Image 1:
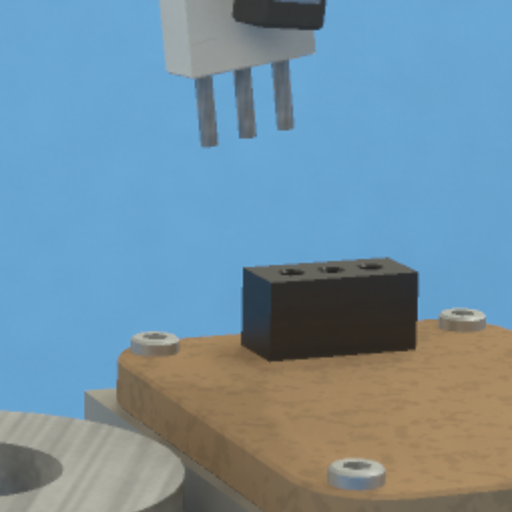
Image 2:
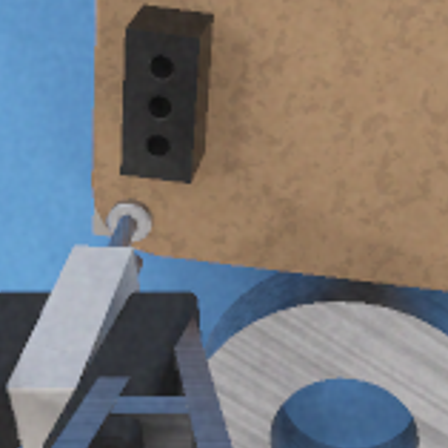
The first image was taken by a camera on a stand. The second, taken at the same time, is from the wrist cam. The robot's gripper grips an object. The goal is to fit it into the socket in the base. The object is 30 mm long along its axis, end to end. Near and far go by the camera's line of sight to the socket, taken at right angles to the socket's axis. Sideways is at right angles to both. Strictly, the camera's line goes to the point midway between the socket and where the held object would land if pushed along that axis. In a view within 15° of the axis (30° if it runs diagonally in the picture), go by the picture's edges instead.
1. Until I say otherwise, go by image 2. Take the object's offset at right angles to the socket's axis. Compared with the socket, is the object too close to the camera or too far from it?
Too far
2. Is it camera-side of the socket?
No.
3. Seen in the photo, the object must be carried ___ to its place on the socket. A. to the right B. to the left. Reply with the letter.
B
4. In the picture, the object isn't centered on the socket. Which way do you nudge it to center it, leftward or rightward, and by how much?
Leftward, 5.4 mm
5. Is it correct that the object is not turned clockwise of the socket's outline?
Yes
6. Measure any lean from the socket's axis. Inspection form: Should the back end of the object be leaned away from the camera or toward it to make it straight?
The back end should be leaned 6° toward the camera.
